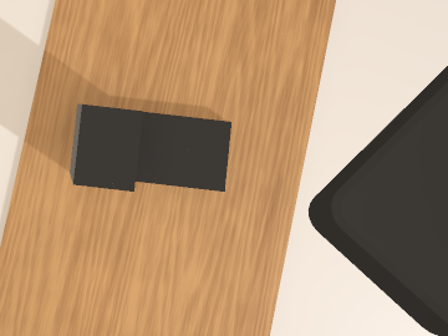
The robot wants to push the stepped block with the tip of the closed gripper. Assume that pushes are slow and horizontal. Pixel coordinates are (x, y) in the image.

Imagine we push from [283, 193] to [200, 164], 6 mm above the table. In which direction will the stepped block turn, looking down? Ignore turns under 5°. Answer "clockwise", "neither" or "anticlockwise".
neither
